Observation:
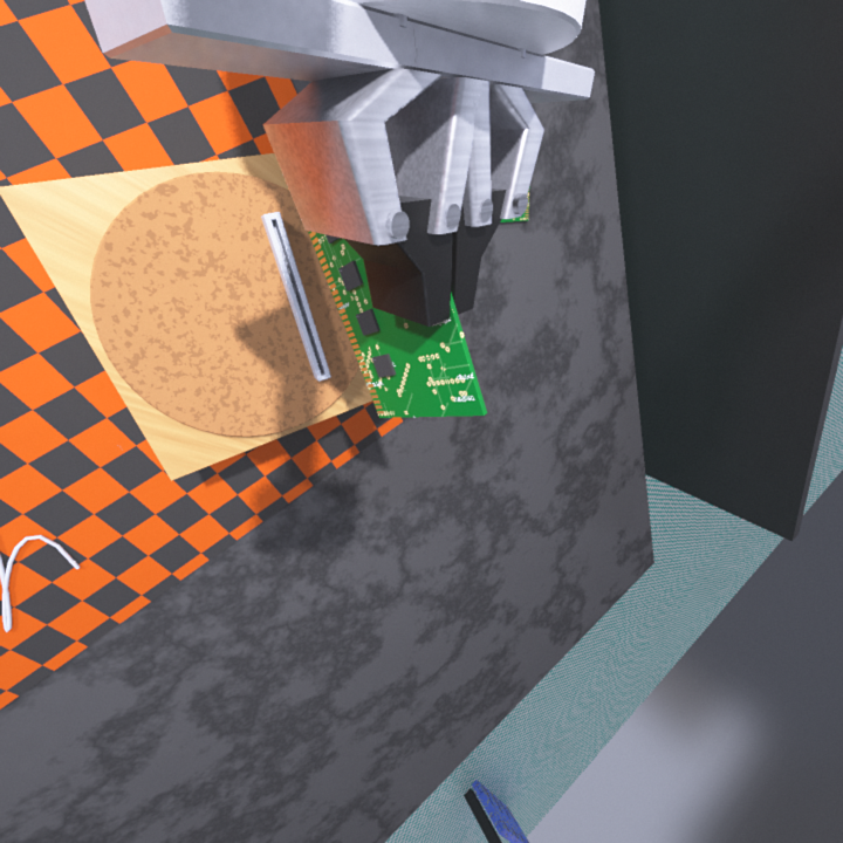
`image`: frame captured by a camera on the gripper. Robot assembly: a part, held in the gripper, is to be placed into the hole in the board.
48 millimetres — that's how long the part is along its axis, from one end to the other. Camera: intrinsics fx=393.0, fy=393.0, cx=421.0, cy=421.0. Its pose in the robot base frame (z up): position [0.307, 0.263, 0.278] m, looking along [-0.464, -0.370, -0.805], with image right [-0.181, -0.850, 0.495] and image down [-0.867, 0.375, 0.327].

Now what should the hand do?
Tilt the part's back end 13 degrees to the left and 17 degrees toward the bottom of the picture, pivoting on its leading end. Move the part 1.5 mm toward the top of the picture. Then slide it straight in.
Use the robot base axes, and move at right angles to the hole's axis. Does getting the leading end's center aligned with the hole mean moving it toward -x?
no
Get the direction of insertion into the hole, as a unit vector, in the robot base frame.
[0.00, 0.00, -1.00]
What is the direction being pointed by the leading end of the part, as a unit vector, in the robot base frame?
[-0.23, 0.29, -0.93]
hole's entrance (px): (301, 304)
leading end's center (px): (345, 323)
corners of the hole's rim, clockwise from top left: (272, 222), (277, 221), (325, 372), (321, 374)
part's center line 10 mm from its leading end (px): (361, 317)
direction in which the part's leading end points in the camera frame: [-0.66, 0.01, 0.75]
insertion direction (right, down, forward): [-0.50, -0.33, 0.80]
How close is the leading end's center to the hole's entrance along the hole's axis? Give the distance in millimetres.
Hard to tell when looking along the axis: probably 40 to 60 mm. A look from the side would settle it.
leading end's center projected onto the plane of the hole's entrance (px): (302, 307)
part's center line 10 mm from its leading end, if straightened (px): (356, 327)
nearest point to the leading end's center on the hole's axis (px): (343, 319)
